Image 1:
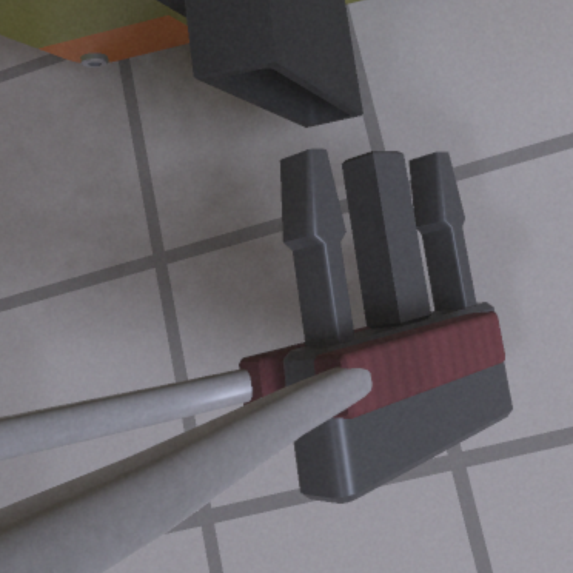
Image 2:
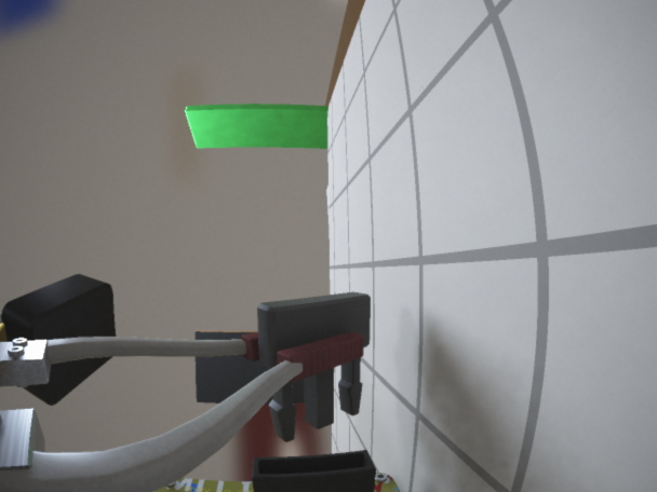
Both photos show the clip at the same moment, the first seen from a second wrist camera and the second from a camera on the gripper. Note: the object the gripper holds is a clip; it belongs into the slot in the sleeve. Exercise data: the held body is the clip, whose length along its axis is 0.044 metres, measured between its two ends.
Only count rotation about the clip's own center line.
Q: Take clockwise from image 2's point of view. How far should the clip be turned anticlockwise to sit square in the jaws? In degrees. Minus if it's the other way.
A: 6
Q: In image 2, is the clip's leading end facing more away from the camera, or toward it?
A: Away
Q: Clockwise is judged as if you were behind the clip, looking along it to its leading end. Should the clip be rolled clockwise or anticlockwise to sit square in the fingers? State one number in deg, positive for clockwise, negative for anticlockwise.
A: -6
